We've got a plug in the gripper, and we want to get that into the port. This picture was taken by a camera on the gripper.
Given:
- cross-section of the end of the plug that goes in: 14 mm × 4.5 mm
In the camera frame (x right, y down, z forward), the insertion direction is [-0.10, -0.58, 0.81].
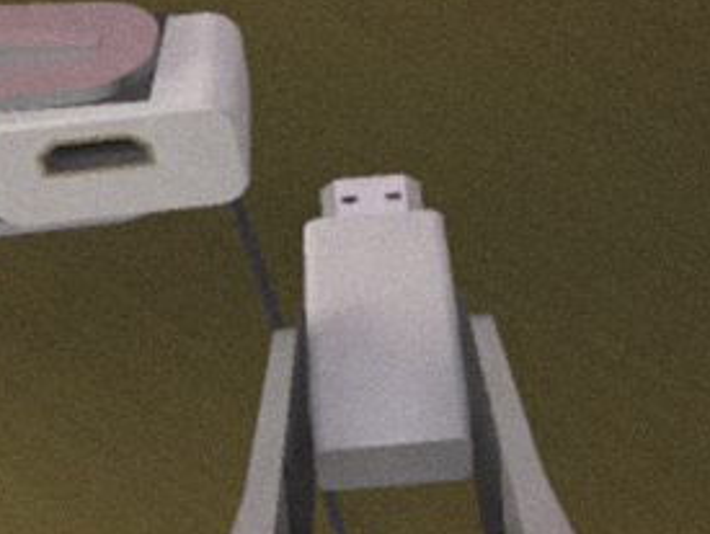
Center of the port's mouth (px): (94, 154)
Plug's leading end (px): (370, 187)
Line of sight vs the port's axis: 42.0 deg
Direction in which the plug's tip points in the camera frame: [-0.07, -0.61, 0.79]

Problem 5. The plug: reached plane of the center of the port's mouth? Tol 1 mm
No
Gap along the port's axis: 3.1 mm
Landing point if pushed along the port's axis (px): (368, 172)

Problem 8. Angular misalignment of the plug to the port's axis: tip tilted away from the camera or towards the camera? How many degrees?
Towards, 2.2 deg

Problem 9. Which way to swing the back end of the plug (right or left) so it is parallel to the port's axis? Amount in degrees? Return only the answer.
Right, 1.2 deg

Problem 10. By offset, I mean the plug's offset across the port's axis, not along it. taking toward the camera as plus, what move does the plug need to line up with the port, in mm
+3.5 mm

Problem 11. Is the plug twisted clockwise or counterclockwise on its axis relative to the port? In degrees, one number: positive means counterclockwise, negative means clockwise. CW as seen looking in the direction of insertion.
-1.3

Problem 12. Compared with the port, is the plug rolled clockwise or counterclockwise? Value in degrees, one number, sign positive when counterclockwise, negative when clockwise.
-1.3

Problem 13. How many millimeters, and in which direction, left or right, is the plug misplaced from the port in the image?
38.8 mm, right

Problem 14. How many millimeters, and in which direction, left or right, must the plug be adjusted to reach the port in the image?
38.8 mm, left
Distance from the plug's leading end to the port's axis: 39.0 mm
